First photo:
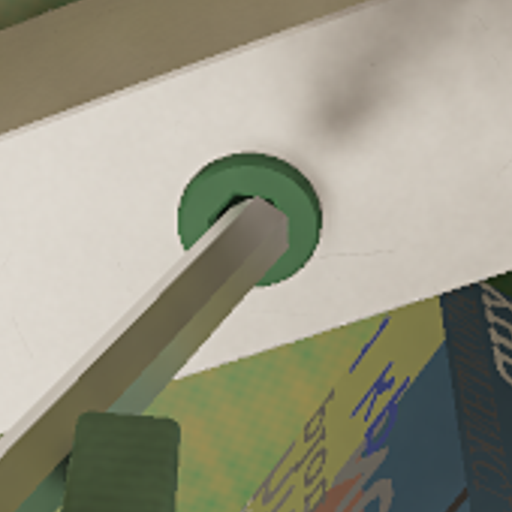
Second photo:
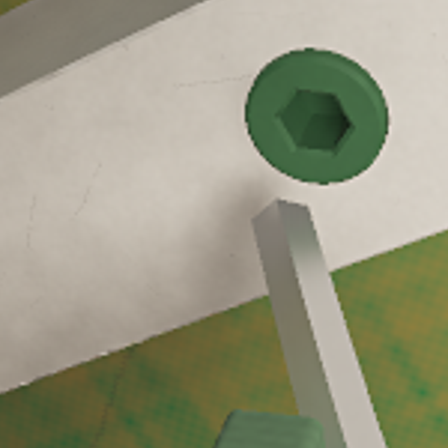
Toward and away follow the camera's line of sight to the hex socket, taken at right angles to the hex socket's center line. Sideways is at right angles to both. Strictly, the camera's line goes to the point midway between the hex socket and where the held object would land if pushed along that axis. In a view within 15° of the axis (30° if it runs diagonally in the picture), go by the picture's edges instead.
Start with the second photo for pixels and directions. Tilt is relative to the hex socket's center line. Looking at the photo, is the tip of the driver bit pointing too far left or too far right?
It's pointing too far left.
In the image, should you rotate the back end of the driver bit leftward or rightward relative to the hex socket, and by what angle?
Leftward, 19°
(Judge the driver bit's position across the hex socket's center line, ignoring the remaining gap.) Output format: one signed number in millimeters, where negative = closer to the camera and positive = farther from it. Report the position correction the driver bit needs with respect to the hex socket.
-4.2
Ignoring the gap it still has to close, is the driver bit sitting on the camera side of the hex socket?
No
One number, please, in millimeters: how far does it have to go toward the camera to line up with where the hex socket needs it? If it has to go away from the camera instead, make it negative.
+4.2 mm
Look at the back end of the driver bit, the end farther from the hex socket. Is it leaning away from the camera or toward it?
Toward it
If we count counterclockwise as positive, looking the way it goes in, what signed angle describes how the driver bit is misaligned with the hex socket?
-18°
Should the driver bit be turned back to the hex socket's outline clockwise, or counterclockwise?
counterclockwise
